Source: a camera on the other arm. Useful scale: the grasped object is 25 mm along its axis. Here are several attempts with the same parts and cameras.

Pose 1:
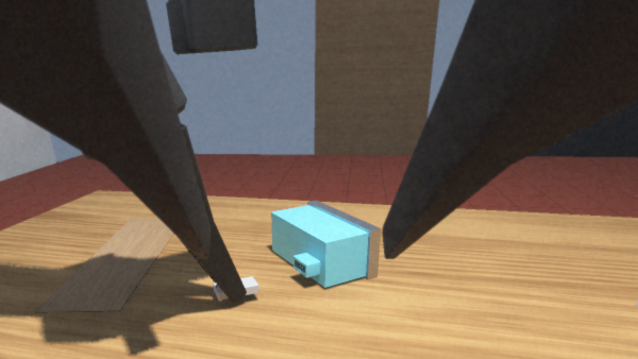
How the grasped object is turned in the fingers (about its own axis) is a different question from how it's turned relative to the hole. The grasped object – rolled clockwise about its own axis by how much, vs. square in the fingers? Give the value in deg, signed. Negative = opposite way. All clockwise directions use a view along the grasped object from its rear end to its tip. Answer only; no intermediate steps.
0

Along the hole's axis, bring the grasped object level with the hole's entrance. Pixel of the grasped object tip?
[299, 273]

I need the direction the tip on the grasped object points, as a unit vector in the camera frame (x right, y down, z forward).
[0.94, -0.16, 0.31]

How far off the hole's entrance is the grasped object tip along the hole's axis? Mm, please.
31 mm

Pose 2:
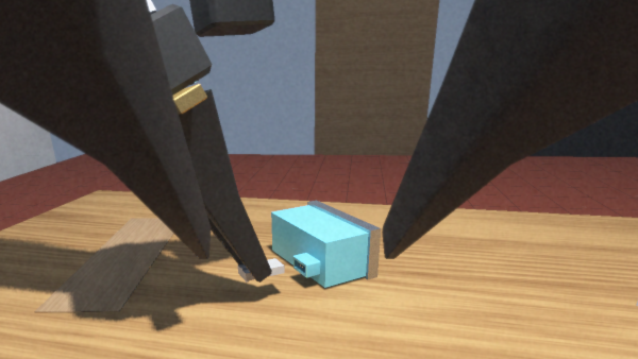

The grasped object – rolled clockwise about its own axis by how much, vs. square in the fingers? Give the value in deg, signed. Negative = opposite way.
5

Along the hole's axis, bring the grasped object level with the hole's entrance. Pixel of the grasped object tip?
[301, 260]

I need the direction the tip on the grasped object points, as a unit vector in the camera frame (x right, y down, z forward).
[0.91, -0.19, 0.37]

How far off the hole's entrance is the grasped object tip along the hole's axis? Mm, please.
15 mm

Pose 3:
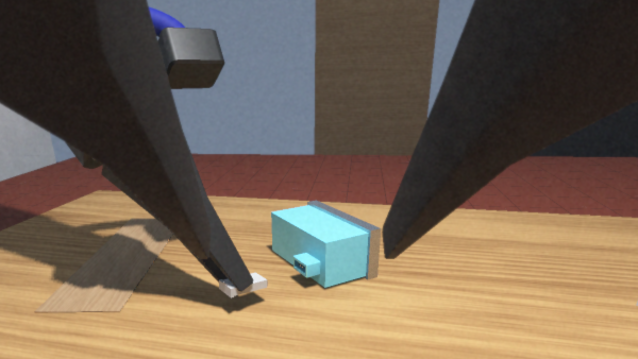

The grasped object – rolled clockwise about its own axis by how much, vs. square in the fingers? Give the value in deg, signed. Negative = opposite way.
32

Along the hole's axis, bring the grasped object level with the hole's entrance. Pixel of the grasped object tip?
[303, 269]

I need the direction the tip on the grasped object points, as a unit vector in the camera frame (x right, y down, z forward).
[0.82, -0.18, 0.55]

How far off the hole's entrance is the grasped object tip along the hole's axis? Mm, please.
29 mm

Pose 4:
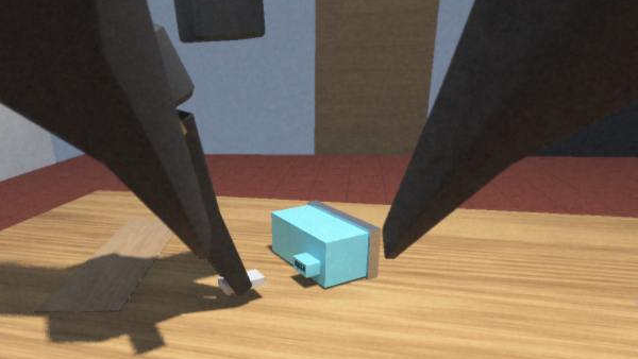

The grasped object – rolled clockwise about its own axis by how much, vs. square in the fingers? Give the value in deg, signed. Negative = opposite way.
0

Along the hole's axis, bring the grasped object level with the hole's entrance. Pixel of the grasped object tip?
[299, 266]

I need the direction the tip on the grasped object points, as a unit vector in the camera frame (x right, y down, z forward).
[0.88, -0.21, 0.43]

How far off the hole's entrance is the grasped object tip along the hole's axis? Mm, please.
28 mm

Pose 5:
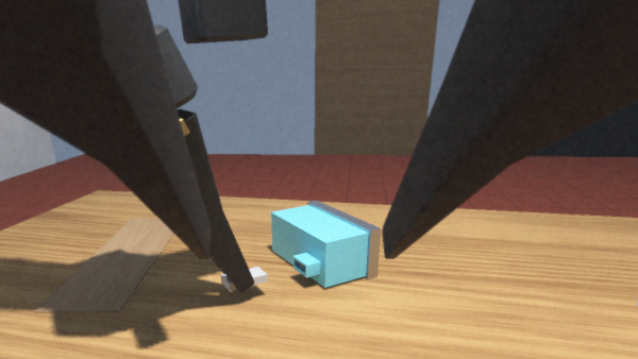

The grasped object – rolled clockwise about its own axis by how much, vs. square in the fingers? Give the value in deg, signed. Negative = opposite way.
0

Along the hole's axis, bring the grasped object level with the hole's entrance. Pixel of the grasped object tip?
[297, 265]

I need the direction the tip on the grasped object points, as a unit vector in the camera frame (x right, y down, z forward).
[0.89, -0.21, 0.42]

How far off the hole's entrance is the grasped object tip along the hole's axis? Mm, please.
25 mm

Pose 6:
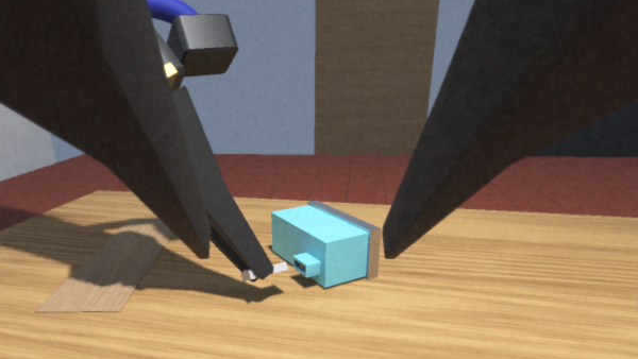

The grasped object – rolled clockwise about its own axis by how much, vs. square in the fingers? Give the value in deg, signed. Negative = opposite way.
0

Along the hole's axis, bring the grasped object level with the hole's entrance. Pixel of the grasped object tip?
[302, 262]

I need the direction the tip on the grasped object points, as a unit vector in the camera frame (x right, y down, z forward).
[0.88, -0.21, 0.43]

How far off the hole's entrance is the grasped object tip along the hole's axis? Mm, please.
14 mm

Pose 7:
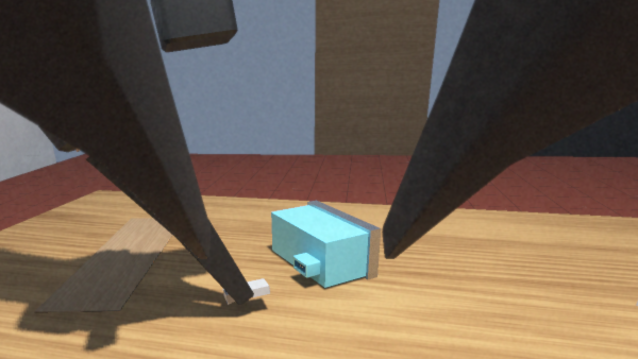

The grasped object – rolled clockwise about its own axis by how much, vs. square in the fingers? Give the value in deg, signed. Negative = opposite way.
0

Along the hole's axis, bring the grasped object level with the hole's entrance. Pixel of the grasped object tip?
[311, 274]

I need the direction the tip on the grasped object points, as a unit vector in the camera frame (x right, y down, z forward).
[0.95, -0.20, 0.22]

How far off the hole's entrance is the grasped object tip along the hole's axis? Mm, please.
31 mm

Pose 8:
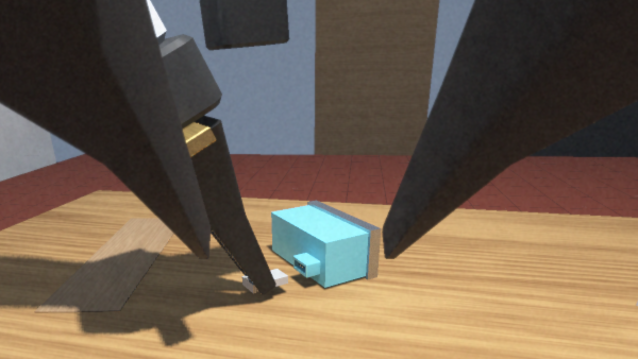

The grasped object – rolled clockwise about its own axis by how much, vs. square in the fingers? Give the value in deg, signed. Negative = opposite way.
0

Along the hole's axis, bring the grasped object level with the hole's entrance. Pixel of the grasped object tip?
[299, 271]

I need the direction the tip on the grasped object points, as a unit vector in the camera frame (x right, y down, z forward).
[0.85, -0.20, 0.48]

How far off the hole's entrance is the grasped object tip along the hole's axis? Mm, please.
12 mm
